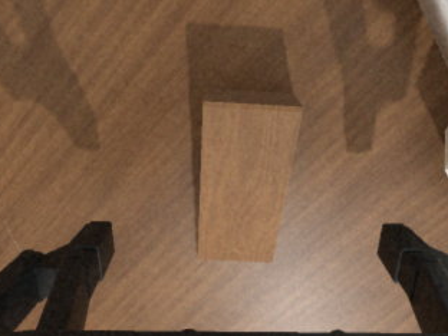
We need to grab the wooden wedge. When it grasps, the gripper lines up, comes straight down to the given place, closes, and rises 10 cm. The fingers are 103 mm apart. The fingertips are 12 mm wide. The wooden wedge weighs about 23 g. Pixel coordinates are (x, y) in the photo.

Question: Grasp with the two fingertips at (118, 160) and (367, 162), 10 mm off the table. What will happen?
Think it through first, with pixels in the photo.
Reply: Way in: clear.
The fingers overlap it by 8 mm from their tips.
Width at the pads: 35 mm
Once gripped, the pads press on it head-on.
Weight: about 23 g
Center of mass: (244, 166), 3 mm horizontally from the middle of where it's gripped
The pads can hold that.
Answer: It's held firmly, and lifts cleanly.
